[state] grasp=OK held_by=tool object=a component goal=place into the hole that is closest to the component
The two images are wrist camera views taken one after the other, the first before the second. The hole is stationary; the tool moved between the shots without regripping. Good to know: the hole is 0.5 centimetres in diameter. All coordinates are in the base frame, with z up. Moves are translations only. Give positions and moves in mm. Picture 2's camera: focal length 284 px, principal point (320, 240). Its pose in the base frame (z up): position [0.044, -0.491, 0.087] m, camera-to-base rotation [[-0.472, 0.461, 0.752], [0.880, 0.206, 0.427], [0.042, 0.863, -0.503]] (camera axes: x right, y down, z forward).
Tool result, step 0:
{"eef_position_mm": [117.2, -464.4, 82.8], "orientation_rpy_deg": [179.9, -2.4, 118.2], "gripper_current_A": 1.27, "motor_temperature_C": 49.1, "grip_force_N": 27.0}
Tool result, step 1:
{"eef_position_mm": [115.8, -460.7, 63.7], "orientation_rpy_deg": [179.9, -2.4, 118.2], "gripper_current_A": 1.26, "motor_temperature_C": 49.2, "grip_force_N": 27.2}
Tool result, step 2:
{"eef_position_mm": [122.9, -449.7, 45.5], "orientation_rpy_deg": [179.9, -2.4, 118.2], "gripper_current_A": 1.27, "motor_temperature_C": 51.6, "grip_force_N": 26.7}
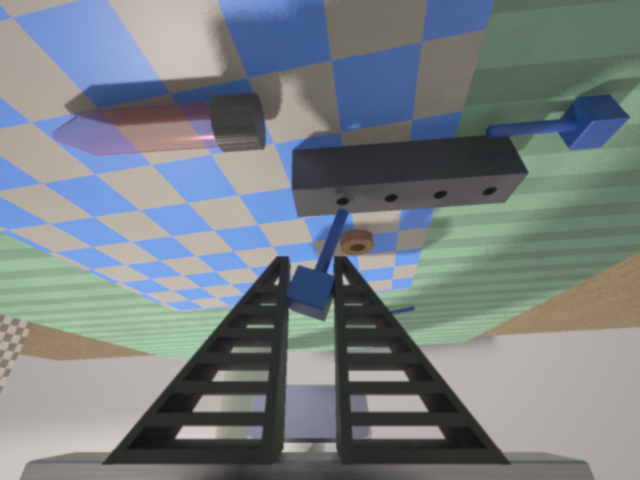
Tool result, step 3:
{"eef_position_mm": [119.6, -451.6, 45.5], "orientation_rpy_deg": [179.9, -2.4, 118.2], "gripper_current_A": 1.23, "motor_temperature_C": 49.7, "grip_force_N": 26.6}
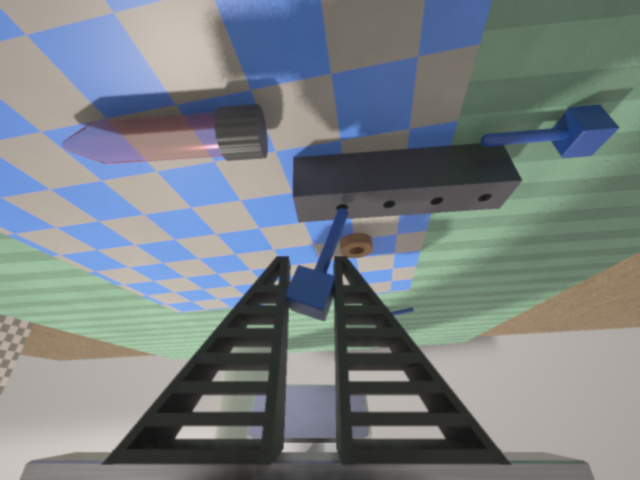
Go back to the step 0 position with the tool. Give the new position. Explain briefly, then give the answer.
Now at [119.6, -451.6, 45.5]
Move by [-2.4, -12.8, 37.3]
x: 119.6 - 2.4 = 117.2
y: -451.6 - 12.8 = -464.4
z: 45.5 + 37.3 = 82.8
Answer: [117.2, -464.4, 82.8]

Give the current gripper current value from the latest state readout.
1.23 A

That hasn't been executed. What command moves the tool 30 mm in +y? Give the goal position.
[119.6, -421.6, 45.5]
